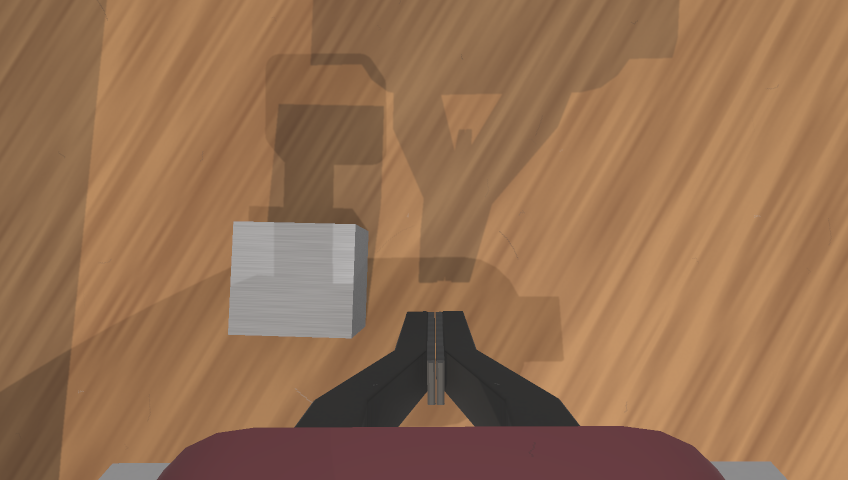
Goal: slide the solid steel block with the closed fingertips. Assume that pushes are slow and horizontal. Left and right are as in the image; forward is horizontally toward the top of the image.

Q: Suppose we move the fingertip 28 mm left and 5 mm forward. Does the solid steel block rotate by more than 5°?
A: Yes

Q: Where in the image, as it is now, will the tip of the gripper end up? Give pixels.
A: [340, 313]

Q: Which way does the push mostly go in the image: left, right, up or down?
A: left

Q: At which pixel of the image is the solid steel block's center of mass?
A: [304, 278]
